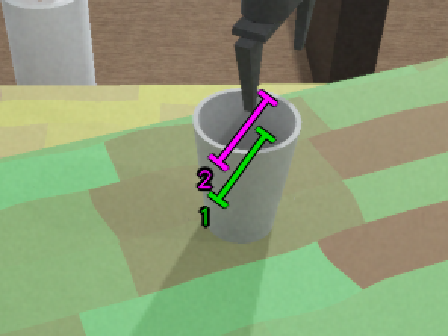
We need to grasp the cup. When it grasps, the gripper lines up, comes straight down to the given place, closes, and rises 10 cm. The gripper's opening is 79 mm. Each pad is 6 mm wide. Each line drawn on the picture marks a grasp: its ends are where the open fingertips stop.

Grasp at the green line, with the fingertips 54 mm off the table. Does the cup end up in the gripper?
Yes
